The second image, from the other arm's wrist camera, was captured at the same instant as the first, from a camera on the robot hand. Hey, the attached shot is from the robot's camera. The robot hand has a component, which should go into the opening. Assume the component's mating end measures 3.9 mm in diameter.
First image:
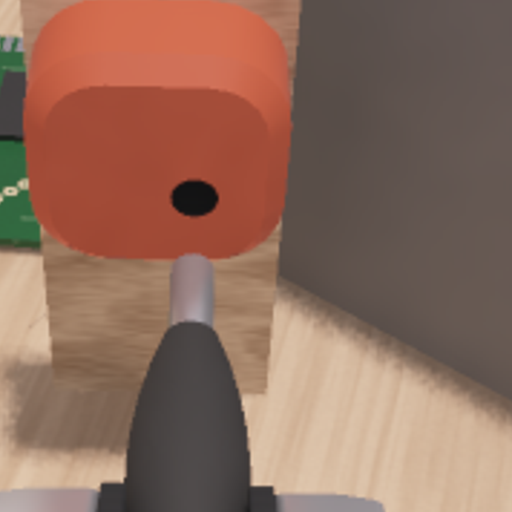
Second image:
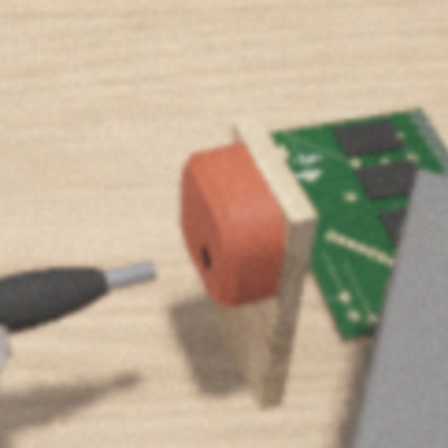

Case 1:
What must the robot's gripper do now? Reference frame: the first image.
It's lined up and straight, so guide it straight in.
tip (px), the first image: [192, 269]
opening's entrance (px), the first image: [194, 198]
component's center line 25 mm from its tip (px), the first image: [187, 494]
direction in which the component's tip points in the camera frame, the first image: [0.01, -0.77, 0.63]
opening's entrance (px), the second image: [205, 256]
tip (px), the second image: [153, 269]
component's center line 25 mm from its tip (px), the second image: [9, 304]
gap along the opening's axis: 9.3 mm
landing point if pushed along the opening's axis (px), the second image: [205, 257]
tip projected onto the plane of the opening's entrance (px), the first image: [194, 199]
